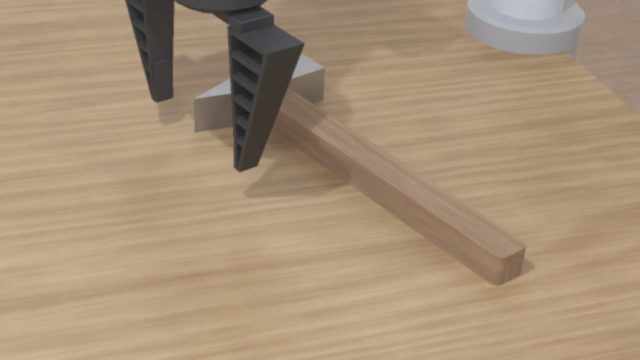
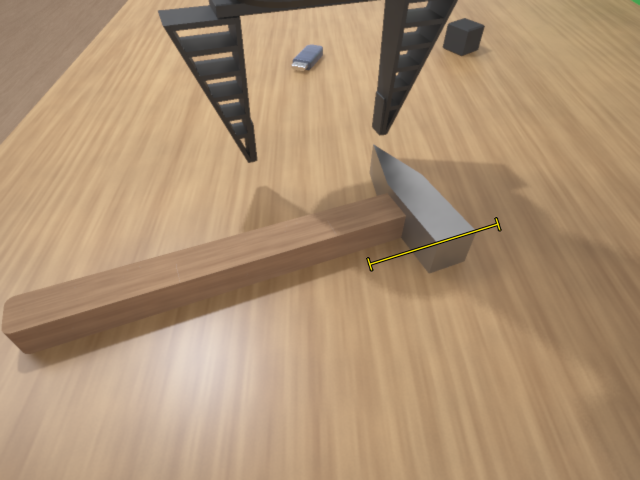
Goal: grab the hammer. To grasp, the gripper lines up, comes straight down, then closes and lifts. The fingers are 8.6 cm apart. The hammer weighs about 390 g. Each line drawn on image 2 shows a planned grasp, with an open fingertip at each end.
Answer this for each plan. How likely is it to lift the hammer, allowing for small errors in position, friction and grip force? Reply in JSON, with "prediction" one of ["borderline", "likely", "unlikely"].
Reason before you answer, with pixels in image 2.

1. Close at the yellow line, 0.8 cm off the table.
Open fingertips: (369, 264) and (497, 224)
Way in: clear.
The fingers overlap it by 1.6 cm from their tips.
Width at the pads: 2.3 cm
Once gripped, the pads press on it head-on.
Weight: about 390 g
Center of mass: (393, 216), 2.9 cm horizontally from the middle of where it's gripped
The pads can hold that.
Answer: {"prediction": "likely"}
